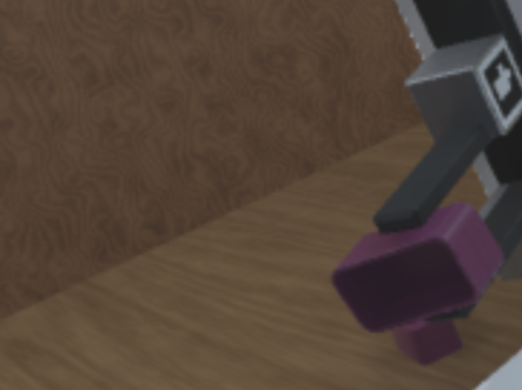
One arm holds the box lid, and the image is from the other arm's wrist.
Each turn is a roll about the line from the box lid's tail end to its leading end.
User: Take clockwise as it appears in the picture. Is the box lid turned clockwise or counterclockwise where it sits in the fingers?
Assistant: counterclockwise

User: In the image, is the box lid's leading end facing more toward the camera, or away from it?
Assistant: toward

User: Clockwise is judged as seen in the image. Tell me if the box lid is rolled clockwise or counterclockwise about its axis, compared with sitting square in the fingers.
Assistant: counterclockwise

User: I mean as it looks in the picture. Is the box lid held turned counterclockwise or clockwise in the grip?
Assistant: counterclockwise
